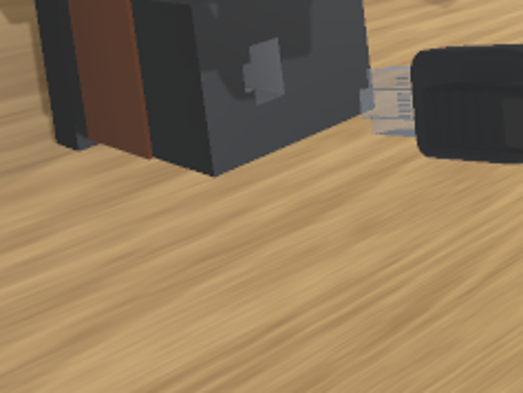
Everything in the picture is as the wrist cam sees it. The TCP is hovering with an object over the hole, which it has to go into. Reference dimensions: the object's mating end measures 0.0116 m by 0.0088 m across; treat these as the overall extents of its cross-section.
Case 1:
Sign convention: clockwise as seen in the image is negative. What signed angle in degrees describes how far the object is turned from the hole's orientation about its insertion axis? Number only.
-9

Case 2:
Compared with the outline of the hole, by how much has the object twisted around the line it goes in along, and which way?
Clockwise, 9°.

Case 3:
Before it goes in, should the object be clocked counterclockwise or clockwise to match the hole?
counterclockwise

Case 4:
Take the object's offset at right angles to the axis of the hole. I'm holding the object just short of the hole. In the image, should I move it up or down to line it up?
up

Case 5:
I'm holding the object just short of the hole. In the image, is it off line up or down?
down

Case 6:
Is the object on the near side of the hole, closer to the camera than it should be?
No

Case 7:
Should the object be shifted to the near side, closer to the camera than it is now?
Yes

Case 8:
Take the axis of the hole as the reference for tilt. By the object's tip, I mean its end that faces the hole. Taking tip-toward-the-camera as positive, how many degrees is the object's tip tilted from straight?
-5 degrees

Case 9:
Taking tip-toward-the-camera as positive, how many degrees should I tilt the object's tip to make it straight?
5 degrees

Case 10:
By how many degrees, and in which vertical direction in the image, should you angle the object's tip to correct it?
6° up

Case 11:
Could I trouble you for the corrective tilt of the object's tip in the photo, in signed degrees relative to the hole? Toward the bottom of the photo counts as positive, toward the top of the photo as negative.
-6°

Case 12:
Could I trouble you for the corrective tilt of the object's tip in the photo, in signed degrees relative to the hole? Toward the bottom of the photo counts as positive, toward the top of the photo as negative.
-6°
